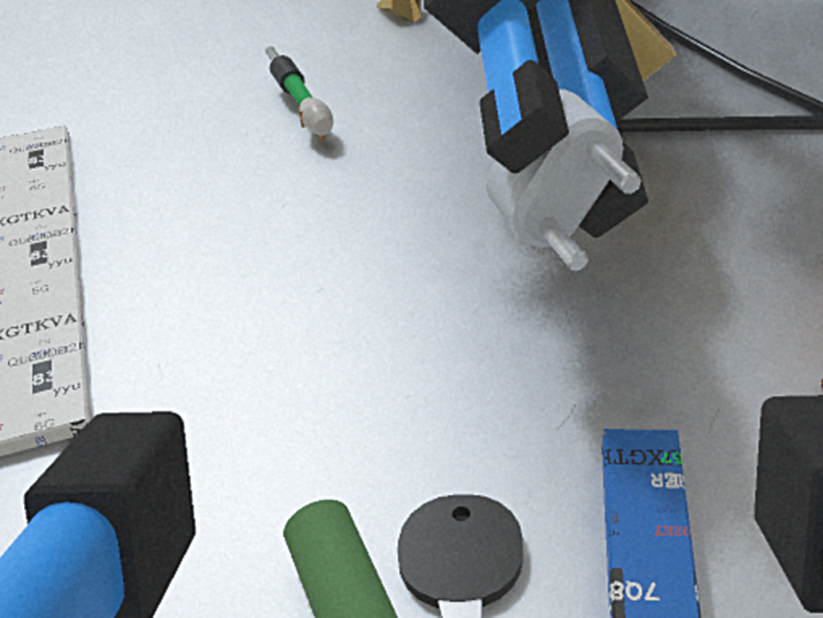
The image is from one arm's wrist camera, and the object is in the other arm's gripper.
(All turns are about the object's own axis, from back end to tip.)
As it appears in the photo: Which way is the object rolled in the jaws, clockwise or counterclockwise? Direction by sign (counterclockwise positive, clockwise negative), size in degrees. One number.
9.7
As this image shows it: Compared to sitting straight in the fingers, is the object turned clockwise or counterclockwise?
Counterclockwise
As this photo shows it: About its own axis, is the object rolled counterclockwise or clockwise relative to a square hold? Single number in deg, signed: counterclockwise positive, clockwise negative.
9.7
